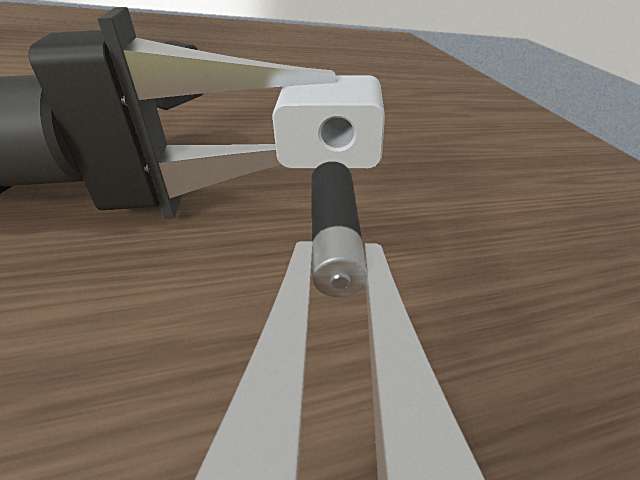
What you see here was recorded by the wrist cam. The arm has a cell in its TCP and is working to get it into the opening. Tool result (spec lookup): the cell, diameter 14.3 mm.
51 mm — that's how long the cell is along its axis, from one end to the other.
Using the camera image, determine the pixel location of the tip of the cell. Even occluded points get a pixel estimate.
[331, 179]
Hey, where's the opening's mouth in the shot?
[337, 134]
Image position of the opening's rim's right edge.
[353, 135]
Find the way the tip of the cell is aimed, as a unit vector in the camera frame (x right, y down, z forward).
[-0.02, -0.63, 0.78]
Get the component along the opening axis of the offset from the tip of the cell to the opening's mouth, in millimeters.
47
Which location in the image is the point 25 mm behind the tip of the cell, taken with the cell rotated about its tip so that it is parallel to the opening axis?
[328, 222]
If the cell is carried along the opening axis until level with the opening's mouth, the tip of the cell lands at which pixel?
[336, 121]
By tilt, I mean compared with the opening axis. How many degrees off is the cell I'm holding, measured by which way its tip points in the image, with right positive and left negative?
-5°
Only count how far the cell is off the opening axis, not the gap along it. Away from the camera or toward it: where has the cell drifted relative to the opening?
Toward it
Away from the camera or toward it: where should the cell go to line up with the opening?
Away from it
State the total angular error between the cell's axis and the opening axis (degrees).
5
